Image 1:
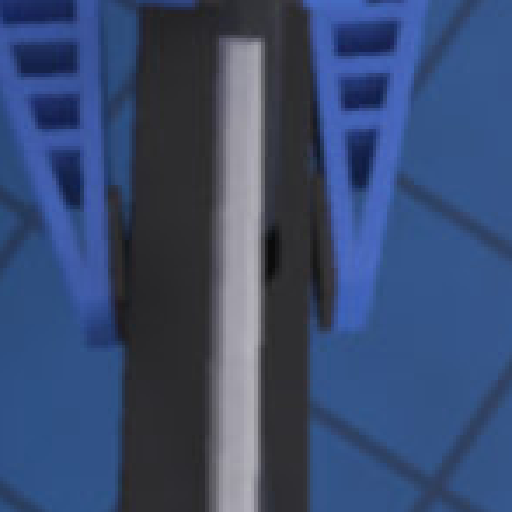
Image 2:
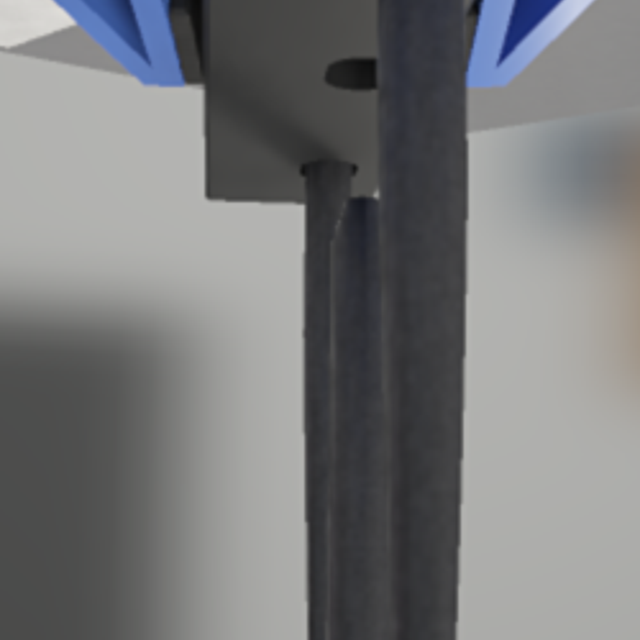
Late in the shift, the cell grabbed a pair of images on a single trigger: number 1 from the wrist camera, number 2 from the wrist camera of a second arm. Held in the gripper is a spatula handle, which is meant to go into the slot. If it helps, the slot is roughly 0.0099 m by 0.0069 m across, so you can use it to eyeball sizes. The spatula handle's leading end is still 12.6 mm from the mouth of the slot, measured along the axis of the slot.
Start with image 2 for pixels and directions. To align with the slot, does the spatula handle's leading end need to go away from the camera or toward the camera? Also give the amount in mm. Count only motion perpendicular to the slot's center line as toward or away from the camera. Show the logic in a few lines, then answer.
Image 2: leading end at [361, 202], slot at [361, 74]
Image 1: leading end at [251, 213], slot at [251, 249]
Let g be the gap along the axis, d the offset away from image 2's camera, and s the offset to the right in image 2
s ≈ 0.1 mm
In image 2 it looks 11.8 mm out along the axis: 0.95 g + 0.32 d = 11.8
In image 1 it looks 4.1 mm out along the axis: 0.29 g - 0.95 d + 0.08 s = 4.1
Solving: g = 12.6 mm, d = -0.5 mm
=> away, 0.5 mm
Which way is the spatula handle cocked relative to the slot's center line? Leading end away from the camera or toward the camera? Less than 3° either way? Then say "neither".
neither
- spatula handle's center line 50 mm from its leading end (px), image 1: [251, 42]
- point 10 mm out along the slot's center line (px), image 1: [250, 224]
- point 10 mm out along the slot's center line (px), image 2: [361, 176]
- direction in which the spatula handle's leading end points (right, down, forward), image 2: [0.01, -0.93, 0.36]
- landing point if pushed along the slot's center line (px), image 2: [362, 73]
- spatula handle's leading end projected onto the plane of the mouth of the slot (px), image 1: [251, 245]
